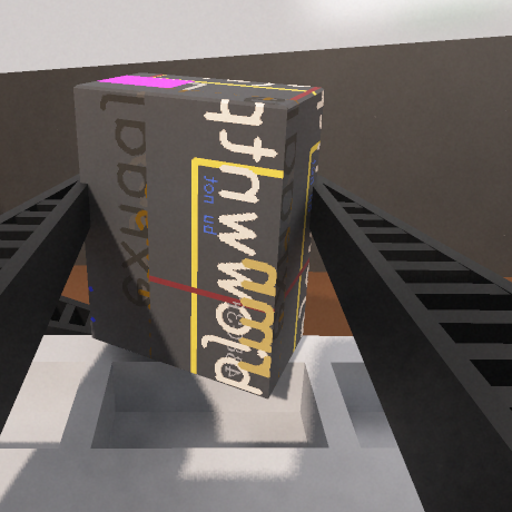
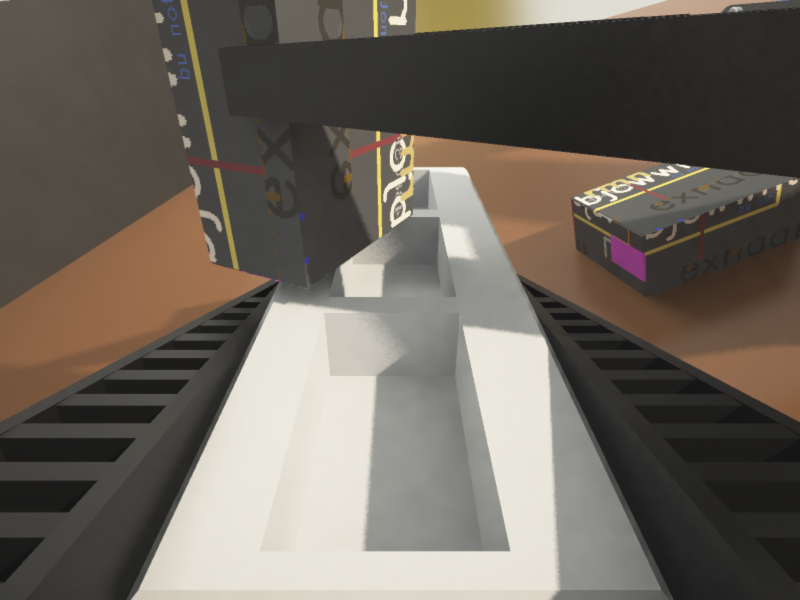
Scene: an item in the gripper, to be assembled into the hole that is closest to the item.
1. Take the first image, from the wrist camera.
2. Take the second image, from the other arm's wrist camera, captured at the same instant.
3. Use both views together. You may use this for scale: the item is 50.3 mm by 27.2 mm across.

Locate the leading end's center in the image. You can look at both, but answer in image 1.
[198, 338]

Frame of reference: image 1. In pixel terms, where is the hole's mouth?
[209, 400]

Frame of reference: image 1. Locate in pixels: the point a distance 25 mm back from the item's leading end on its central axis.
[198, 255]

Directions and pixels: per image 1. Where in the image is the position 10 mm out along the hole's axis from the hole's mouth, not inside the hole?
[210, 366]

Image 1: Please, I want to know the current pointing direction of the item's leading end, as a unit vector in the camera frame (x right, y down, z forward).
[-0.02, 0.94, 0.34]

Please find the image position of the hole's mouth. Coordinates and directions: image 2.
[393, 249]

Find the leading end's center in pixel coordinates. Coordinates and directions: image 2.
[323, 237]

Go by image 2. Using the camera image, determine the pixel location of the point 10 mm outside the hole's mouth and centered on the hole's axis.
[393, 214]

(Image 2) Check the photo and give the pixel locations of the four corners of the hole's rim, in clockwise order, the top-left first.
[350, 216], [439, 216], [456, 296], [328, 296]

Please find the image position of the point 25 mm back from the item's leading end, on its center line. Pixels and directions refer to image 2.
[315, 137]

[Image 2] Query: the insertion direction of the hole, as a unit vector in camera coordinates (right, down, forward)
[0.00, 0.87, 0.50]

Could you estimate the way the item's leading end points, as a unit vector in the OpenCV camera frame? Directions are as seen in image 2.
[0.00, 0.87, 0.50]

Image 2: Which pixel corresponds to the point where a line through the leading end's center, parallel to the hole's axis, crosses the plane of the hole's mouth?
[325, 254]

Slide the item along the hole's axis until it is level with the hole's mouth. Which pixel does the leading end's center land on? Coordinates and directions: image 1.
[198, 352]

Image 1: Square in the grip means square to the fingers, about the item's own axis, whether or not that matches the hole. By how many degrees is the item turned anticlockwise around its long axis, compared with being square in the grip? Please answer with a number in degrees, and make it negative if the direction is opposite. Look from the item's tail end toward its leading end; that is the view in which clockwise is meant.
-27.0

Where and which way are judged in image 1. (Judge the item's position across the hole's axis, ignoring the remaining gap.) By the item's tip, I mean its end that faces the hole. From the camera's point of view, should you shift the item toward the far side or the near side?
The near side

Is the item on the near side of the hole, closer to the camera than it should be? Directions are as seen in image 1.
No

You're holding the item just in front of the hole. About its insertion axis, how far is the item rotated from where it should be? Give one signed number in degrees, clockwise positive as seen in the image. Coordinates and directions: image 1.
+27.0°

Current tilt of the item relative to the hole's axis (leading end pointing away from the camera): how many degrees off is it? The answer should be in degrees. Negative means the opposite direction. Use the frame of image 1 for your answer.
0.0

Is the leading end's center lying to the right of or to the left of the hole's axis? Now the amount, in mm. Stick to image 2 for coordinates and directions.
18.3 mm left
